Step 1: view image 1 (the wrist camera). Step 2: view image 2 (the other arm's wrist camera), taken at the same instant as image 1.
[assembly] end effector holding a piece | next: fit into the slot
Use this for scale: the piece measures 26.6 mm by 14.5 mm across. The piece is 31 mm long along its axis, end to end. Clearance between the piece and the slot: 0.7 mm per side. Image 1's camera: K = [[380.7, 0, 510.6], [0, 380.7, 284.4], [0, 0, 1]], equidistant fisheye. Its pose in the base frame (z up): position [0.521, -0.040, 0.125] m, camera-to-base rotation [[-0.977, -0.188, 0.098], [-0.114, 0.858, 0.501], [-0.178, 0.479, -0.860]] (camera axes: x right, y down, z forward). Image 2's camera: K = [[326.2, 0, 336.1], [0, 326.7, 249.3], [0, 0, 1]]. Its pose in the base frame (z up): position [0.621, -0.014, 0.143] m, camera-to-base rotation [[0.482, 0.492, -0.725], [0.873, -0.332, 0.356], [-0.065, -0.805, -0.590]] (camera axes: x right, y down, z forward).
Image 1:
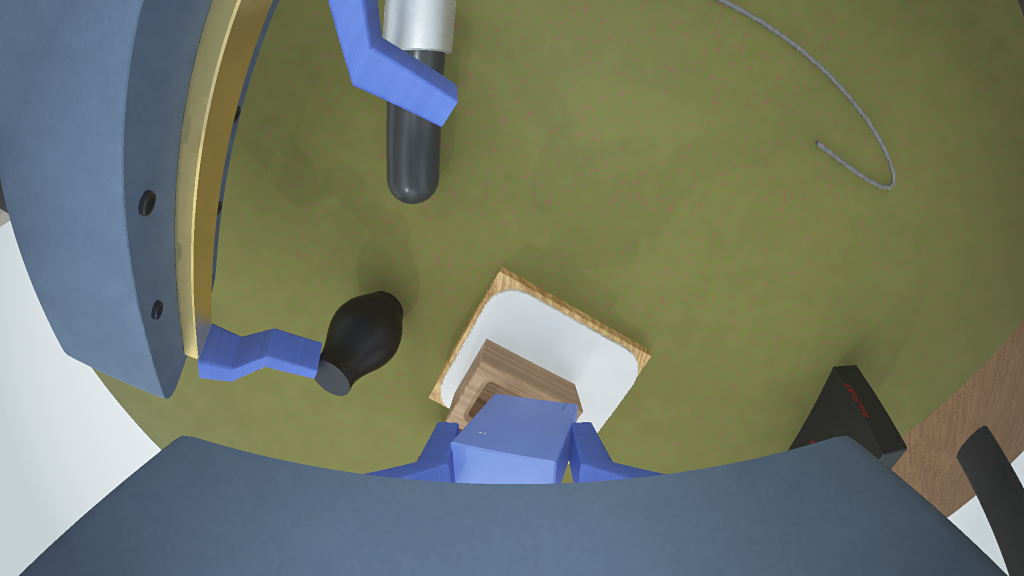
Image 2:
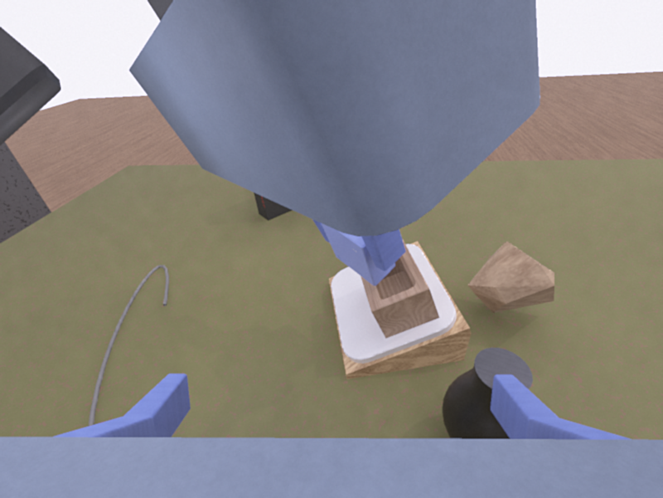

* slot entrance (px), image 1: (513, 418)
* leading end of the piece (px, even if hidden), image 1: (534, 418)
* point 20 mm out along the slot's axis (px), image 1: (513, 453)
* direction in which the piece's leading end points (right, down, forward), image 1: [0.31, -0.14, 0.94]
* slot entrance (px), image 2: (388, 271)
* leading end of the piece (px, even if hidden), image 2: (364, 261)
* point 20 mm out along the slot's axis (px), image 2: (374, 241)
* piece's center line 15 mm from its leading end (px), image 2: (358, 242)
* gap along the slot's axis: 9.2 mm
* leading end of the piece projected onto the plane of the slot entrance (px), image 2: (371, 274)
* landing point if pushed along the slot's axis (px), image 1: (533, 404)
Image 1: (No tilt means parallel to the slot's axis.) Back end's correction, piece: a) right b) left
a
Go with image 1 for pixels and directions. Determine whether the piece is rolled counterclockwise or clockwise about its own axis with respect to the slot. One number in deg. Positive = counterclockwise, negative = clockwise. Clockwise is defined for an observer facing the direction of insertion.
30
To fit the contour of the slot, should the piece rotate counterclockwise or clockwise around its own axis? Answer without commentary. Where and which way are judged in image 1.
clockwise
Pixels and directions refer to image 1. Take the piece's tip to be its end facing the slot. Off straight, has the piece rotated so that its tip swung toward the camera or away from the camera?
Away from the camera
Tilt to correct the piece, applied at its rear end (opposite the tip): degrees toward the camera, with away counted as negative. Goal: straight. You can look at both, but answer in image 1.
-4°
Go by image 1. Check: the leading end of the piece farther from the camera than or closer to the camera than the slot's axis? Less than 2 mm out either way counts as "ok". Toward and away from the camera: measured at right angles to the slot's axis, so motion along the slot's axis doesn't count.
closer
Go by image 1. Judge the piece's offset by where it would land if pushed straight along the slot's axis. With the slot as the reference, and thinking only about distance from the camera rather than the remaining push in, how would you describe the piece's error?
Closer to the camera than the target
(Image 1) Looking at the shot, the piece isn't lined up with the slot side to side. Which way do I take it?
Left
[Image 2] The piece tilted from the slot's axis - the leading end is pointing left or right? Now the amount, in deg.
left, 5 degrees
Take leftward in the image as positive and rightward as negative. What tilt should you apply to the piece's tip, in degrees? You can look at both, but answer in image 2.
-5°
